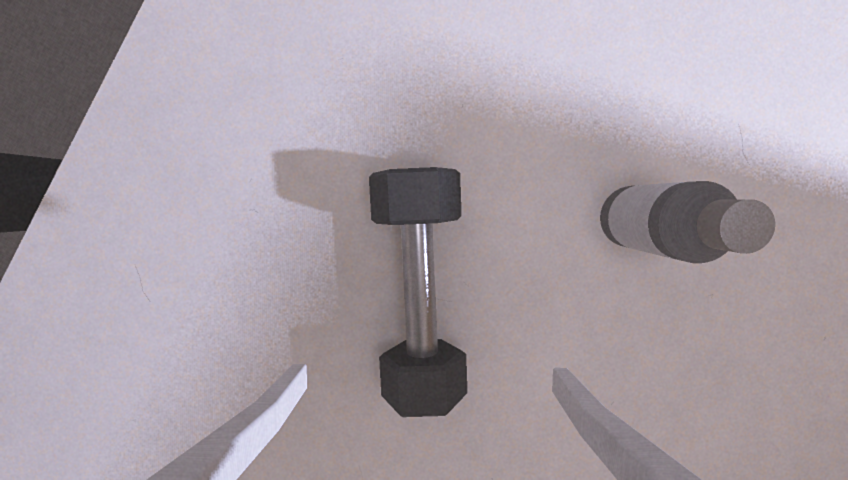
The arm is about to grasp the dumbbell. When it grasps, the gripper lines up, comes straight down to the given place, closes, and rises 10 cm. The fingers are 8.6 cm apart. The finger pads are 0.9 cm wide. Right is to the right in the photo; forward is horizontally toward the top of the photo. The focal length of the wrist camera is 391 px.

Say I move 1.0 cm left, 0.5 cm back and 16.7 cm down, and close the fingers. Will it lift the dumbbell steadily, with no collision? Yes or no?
Yes

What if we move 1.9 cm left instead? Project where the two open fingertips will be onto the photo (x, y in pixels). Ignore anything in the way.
[254, 376] and [498, 379]

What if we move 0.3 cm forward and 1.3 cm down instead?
[317, 352] and [541, 355]

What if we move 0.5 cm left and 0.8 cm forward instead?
[291, 354] and [538, 357]

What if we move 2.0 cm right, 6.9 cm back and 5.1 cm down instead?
[382, 462] and [555, 465]
